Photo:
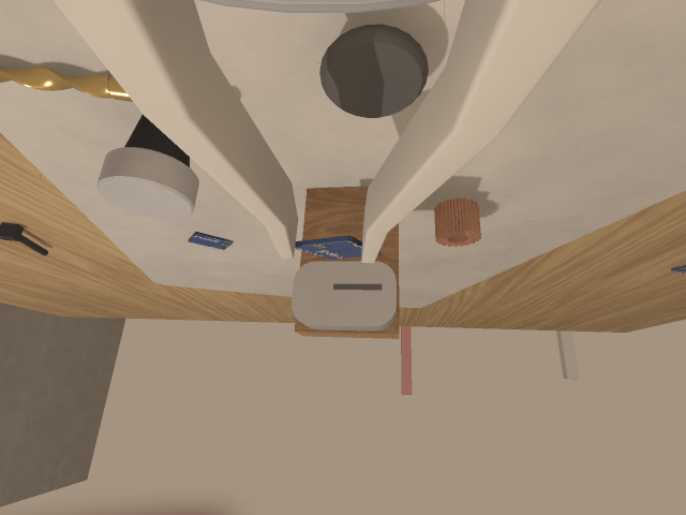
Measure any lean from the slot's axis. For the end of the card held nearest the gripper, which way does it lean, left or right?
left
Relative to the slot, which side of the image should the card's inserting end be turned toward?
Left
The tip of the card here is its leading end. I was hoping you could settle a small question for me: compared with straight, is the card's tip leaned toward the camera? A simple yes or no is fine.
No
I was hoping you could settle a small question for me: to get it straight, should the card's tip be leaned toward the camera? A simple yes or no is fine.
Yes
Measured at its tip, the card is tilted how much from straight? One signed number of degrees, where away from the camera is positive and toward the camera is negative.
+3°
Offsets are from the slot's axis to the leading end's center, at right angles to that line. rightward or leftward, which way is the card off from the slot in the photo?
rightward
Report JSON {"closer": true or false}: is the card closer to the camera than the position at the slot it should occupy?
{"closer": false}
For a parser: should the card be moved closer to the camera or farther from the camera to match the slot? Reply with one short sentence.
It should be moved closer to the camera.
